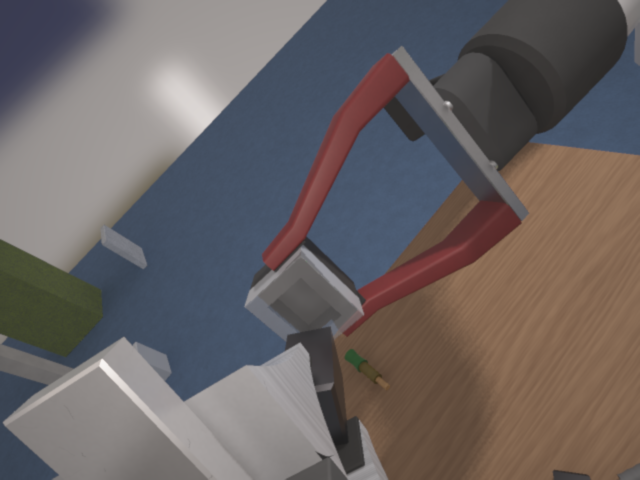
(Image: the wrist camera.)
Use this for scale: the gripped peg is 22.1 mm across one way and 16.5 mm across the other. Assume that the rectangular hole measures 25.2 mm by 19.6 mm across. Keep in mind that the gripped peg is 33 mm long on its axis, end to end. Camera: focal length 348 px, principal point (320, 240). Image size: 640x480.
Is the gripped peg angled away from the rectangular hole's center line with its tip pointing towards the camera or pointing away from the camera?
away
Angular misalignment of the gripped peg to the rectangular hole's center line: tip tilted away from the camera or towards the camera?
away
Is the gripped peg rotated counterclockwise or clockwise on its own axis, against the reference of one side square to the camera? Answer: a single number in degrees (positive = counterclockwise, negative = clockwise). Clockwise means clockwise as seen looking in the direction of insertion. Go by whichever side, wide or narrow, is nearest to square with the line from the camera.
13.7
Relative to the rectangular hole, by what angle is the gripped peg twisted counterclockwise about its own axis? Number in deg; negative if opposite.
-31.2
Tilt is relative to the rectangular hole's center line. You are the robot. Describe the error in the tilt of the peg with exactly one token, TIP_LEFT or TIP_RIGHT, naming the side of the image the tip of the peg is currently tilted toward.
TIP_RIGHT
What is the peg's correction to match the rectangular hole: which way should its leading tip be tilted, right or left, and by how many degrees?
Left, 2.6 degrees
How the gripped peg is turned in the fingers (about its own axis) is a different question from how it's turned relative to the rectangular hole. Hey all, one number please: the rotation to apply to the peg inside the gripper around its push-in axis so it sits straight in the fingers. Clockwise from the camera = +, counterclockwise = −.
-20.8°
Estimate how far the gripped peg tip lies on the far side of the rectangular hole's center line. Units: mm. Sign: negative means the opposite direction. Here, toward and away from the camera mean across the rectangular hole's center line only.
7.7
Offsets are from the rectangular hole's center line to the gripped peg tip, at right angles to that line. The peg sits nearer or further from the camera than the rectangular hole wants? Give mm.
Further, 7.7 mm.
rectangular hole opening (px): (305, 311)
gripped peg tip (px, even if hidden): (315, 353)
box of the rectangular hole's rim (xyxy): [267, 277, 341, 343]
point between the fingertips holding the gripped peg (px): (312, 399)
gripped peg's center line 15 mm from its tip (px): (315, 379)
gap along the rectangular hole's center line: 18.5 mm
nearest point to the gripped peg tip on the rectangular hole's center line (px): (305, 337)
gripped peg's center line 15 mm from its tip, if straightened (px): (317, 381)
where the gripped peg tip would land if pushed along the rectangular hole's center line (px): (314, 326)
